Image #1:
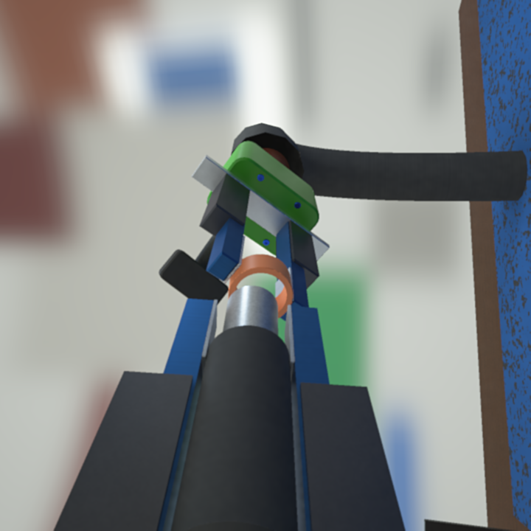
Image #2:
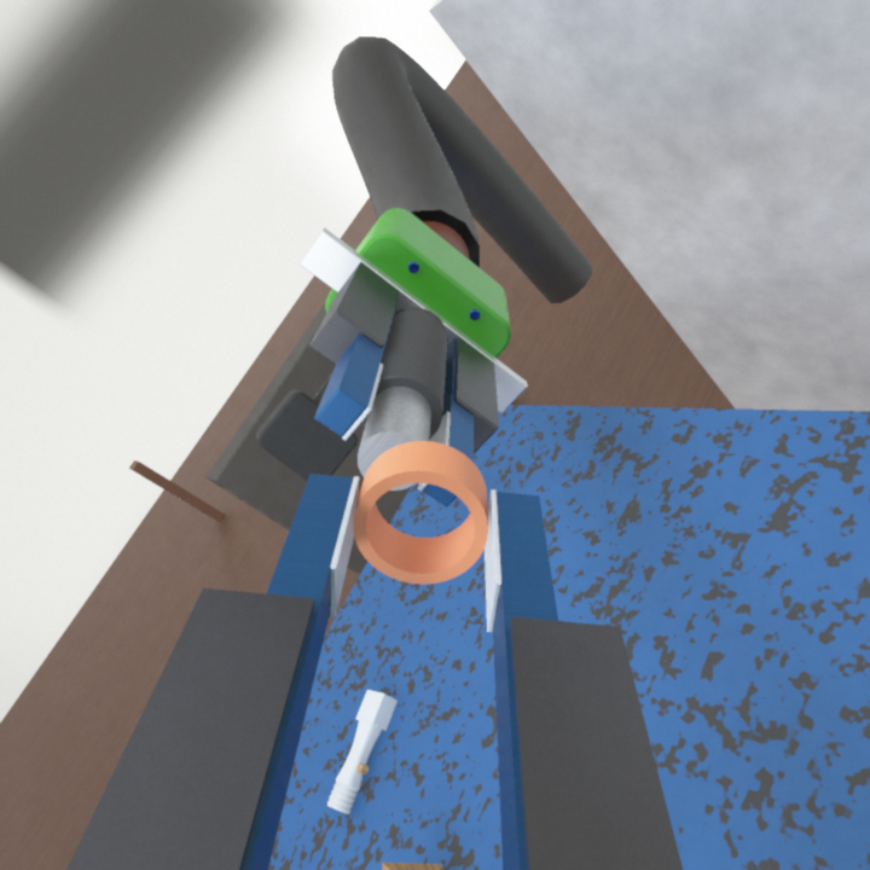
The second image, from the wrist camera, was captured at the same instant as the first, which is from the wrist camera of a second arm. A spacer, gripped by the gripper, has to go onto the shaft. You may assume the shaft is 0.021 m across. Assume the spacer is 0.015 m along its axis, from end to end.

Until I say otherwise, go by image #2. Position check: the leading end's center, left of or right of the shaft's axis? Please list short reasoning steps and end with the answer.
Leading end at (424,496), shaft at (391,461)
Gap along the axis ≈ 31.2 mm
Pushed straight on, it lands at (430,436)
Its miss has a component of 34.4 px right
Scale that way ≈ 3.34 px/mm
Offset = 34.4 / 3.34 = 10.3 mm
So: Right
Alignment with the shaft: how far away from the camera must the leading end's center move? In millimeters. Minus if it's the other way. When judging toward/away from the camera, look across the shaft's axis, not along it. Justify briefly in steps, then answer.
Image #2: leading end at (424,496), shaft at (391,461)
Image #1: leading end at (260,296), shaft at (252,307)
Let g be the gap along the axis, d the offset away from image #2's camera, and s the offset to the right in image #2
s ≈ 10.3 mm
In image #2 it looks 7.3 mm out along the axis: 0.53 g + 0.84 d - 0.04 s = 7.3
In image #1 it looks 3.6 mm across the axis (right is positive): 0.5 d + 0.87 s = 3.6
Solving: g = 31.5 mm, d = -10.7 mm
So: 10.7
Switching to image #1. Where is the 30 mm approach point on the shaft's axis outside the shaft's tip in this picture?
(255,271)
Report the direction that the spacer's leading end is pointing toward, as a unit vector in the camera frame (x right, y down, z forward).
[0.04, 0.44, -0.90]
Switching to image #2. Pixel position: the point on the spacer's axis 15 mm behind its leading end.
(420,529)
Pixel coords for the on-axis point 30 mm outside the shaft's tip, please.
(380,521)
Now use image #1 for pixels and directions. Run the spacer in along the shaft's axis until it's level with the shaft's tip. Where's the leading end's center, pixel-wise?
(258,335)
